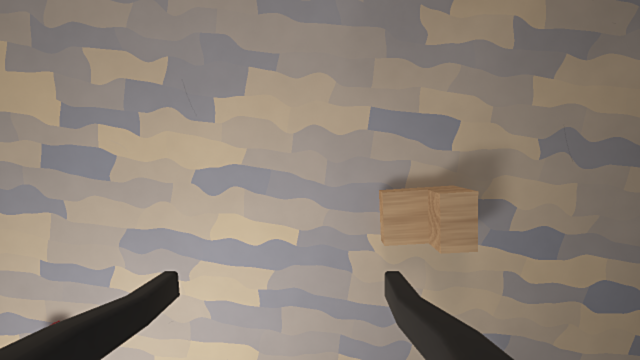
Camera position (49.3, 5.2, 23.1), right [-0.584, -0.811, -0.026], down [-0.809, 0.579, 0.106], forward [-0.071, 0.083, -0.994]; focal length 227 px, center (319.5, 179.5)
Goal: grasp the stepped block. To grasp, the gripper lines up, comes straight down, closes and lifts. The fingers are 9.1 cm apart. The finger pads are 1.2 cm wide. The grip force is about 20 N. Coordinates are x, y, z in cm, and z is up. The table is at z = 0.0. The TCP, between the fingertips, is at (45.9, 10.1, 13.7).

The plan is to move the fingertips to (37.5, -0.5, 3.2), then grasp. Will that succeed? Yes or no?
Yes

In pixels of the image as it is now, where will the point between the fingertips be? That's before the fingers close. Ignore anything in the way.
(456, 226)

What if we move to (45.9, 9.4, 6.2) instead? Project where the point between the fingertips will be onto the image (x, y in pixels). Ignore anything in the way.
(307, 224)

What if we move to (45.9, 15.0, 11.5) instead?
(218, 309)

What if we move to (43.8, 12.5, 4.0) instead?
(295, 255)
